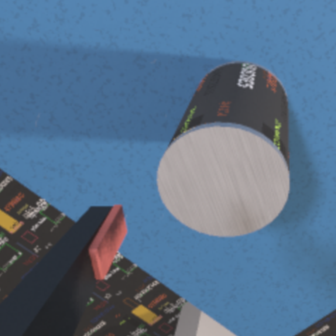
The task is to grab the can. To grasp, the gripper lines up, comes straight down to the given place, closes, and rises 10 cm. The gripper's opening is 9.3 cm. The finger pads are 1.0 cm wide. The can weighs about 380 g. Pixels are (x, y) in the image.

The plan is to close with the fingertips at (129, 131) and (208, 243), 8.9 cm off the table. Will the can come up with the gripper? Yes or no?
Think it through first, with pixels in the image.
Way in: clear.
The fingers overlap it by 2.1 cm from their tips.
They meet a corner or a slope.
That's too steep for friction to hold.
Answer: No
